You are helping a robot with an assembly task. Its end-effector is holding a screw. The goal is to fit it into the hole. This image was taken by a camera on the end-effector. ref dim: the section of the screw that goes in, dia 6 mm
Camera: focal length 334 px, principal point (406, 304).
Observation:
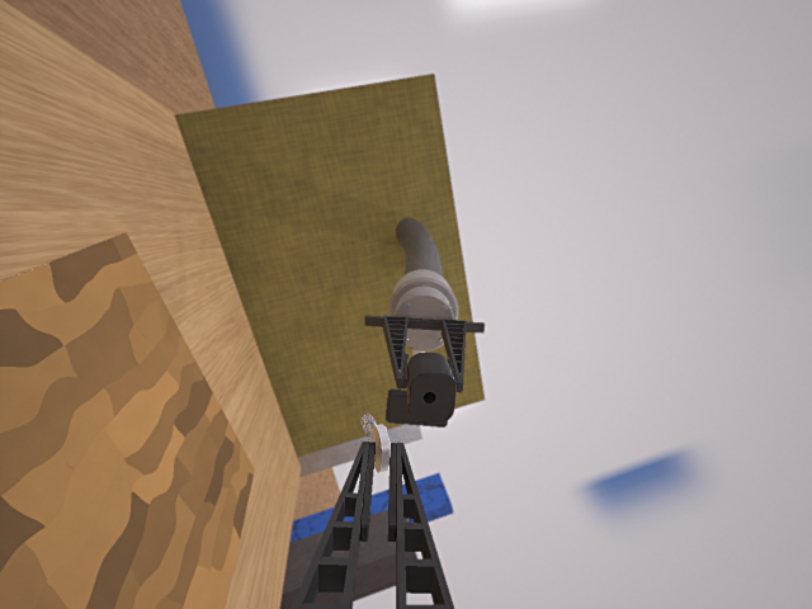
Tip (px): (366, 419)
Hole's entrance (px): (429, 397)
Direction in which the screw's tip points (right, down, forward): [-0.37, -0.25, 0.89]
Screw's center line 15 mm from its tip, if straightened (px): (364, 440)
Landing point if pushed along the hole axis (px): (370, 395)
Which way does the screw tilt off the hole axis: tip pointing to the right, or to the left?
Left
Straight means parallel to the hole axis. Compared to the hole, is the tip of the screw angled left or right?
Left.
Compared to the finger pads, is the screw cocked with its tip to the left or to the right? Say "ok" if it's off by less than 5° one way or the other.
Left
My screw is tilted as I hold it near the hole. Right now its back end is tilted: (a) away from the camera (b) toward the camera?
a
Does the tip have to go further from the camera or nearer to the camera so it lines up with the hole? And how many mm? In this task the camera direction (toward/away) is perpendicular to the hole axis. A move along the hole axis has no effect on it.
3.0 mm further
